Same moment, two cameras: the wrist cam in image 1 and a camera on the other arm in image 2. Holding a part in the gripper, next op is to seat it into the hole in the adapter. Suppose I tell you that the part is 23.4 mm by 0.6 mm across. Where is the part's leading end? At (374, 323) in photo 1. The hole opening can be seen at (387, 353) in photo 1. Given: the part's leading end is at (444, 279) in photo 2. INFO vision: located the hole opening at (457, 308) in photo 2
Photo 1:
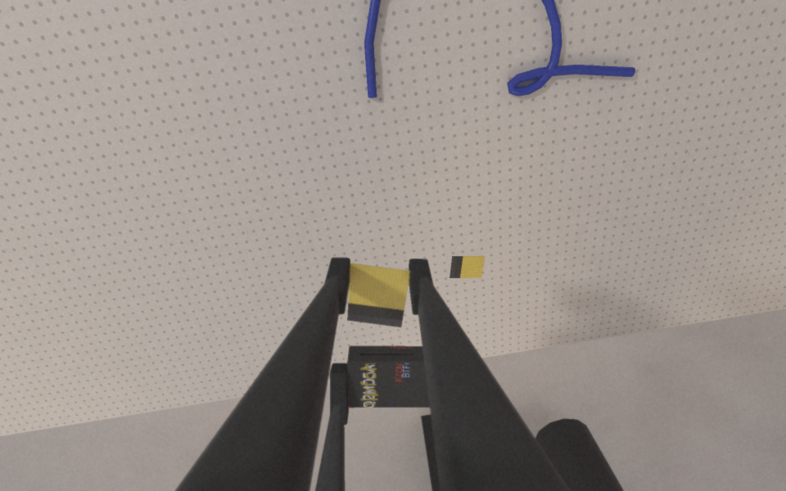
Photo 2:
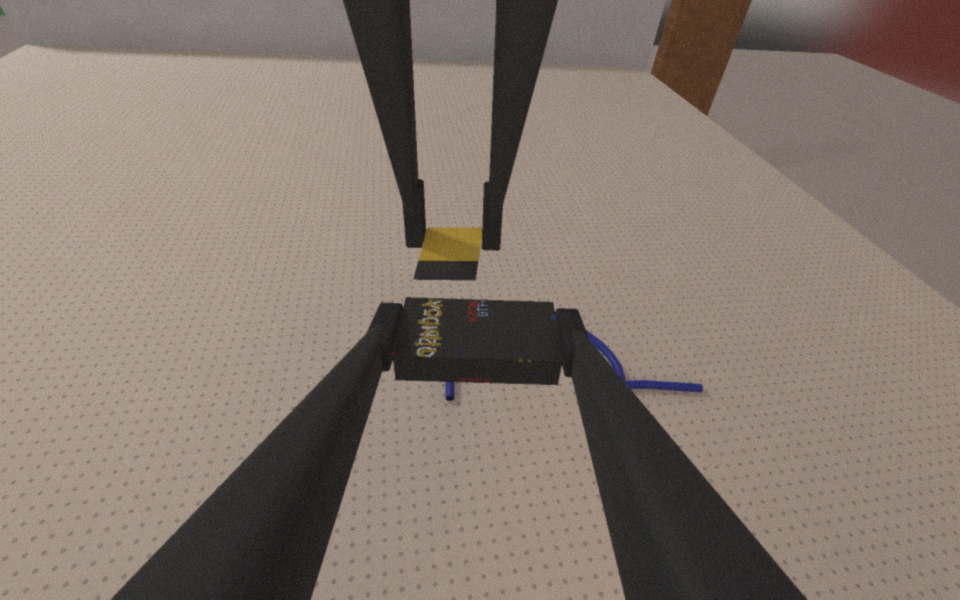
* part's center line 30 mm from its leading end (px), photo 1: (380, 267)
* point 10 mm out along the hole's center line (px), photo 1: (387, 335)
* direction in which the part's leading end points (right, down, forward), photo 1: [-0.11, 0.83, 0.55]
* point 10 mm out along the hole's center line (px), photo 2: (459, 291)
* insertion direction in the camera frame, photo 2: [-0.01, 0.62, -0.78]
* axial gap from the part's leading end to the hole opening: 17 mm
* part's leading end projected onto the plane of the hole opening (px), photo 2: (440, 308)
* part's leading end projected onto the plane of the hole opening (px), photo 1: (374, 353)
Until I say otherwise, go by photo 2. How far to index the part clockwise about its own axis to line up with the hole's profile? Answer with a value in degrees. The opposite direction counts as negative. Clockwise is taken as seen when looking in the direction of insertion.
-5
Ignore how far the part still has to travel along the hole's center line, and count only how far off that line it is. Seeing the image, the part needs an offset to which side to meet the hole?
The right
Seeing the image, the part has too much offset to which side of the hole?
The left
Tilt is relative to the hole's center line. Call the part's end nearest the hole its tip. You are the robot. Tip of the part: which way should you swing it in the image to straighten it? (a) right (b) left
a
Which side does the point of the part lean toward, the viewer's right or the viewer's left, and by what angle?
The viewer's left, 3°
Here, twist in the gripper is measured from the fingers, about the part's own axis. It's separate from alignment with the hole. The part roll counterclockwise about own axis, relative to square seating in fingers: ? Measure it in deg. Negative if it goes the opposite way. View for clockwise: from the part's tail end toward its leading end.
-6
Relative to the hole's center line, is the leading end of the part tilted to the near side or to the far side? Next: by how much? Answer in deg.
far side, 9°
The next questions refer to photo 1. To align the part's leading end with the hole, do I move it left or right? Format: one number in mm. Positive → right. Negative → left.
6
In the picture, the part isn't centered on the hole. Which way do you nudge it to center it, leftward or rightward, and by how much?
Rightward, 6 mm
